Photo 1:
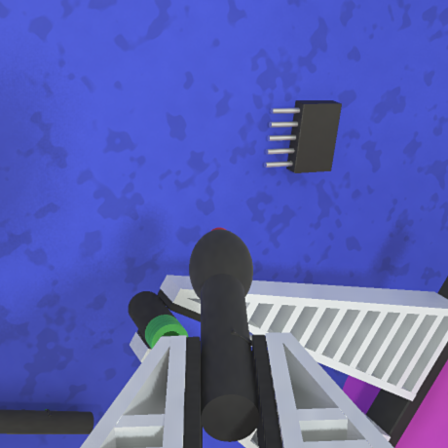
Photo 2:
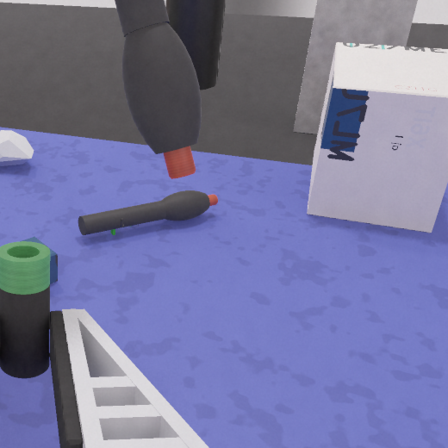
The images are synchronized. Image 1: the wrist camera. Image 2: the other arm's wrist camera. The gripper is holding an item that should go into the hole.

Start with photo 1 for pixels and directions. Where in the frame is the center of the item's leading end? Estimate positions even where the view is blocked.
(219, 236)
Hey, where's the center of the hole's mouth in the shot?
(170, 341)
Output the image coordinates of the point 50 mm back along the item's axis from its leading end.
(226, 357)
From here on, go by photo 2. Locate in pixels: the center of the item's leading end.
(183, 175)
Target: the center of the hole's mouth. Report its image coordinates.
(23, 251)
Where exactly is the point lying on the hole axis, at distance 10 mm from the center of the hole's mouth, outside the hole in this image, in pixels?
(23, 198)
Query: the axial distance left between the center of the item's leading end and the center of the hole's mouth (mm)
11.4 mm
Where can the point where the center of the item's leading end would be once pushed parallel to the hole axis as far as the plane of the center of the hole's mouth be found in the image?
(178, 232)
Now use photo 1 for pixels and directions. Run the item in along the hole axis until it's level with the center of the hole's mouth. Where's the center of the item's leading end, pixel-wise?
(201, 223)
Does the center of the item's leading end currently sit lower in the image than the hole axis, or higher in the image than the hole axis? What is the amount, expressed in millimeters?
Higher, 30.0 mm
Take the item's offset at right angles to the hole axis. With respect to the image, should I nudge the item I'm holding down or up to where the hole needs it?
down
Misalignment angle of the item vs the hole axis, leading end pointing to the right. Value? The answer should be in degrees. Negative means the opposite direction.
20
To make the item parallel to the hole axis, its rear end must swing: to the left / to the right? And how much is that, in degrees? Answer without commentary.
Right, 20 degrees
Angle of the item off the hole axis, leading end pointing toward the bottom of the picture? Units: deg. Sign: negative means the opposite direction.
-6
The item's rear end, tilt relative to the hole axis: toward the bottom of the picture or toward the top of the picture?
Down
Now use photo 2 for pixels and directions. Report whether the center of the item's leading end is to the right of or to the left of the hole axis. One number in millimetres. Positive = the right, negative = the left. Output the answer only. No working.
28.7
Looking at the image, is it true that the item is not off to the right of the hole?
No
